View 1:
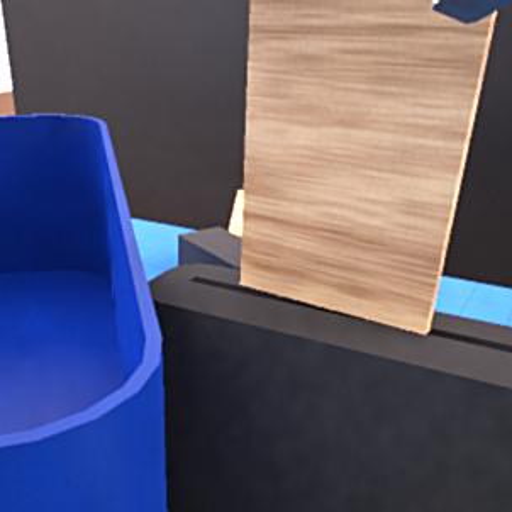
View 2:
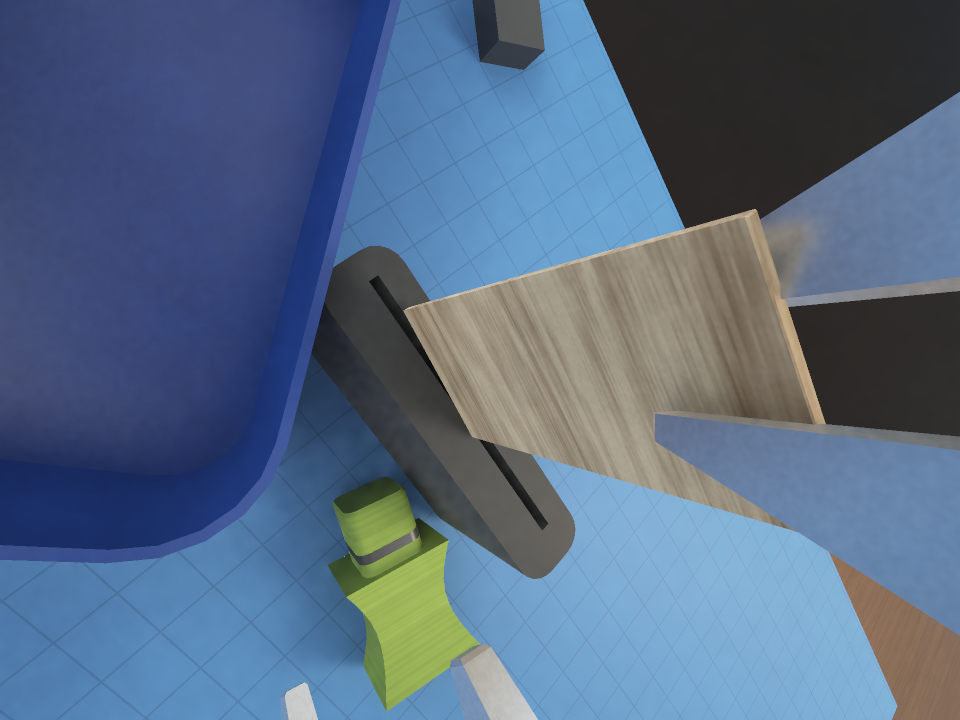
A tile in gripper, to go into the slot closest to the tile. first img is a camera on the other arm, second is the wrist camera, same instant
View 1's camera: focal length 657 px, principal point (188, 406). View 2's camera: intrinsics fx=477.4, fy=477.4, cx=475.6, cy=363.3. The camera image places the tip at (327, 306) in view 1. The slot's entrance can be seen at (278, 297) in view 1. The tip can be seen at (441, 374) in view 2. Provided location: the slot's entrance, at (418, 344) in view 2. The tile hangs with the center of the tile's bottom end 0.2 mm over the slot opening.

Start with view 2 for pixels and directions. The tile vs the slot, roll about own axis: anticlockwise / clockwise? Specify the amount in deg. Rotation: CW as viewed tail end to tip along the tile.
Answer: 6 deg clockwise

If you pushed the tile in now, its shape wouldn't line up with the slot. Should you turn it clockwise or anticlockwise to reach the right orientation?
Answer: Turn it anticlockwise.

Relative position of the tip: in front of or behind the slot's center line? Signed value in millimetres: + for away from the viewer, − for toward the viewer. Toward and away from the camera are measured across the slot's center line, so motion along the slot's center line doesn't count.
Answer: 7

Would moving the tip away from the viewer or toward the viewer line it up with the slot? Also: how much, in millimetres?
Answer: 7 mm toward

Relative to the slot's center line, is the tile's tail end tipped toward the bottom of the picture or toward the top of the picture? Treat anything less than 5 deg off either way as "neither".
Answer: neither

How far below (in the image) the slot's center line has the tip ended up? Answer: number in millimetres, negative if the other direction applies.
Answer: 9

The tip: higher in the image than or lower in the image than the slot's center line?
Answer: Lower

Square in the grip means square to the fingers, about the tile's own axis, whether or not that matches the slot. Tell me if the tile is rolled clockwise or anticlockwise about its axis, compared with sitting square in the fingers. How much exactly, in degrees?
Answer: 31 deg anticlockwise

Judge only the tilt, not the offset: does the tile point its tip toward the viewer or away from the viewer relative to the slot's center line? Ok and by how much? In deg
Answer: 1 deg away

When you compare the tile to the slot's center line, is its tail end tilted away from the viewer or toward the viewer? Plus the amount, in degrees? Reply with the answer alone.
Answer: 1 deg toward
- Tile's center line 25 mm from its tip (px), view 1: (342, 181)
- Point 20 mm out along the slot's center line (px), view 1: (286, 202)
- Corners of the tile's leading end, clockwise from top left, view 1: (240, 285), (245, 282), (429, 331), (425, 335)
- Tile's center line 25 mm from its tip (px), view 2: (485, 376)
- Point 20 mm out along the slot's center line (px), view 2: (451, 341)
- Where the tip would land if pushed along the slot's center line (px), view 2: (441, 374)
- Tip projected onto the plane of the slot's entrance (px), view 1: (327, 307)

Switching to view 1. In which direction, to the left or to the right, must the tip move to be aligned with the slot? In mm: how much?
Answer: 10 mm left
